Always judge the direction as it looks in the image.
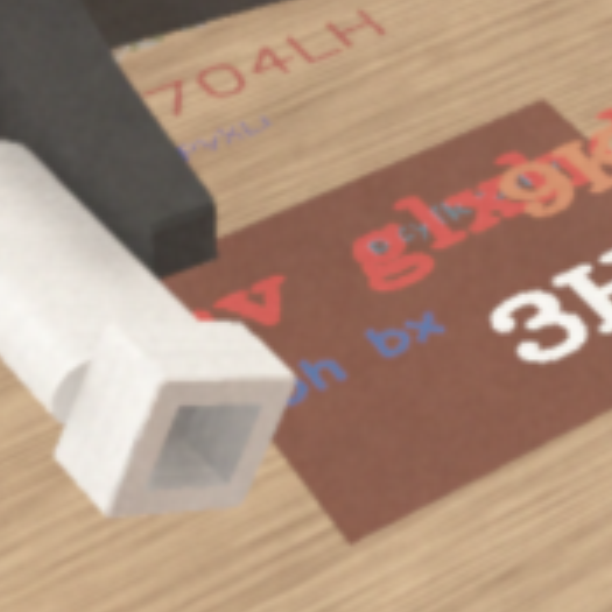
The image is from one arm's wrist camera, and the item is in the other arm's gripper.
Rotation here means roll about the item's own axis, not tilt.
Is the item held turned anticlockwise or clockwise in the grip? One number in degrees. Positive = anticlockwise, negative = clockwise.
-25
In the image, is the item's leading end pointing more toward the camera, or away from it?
toward
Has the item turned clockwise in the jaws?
yes
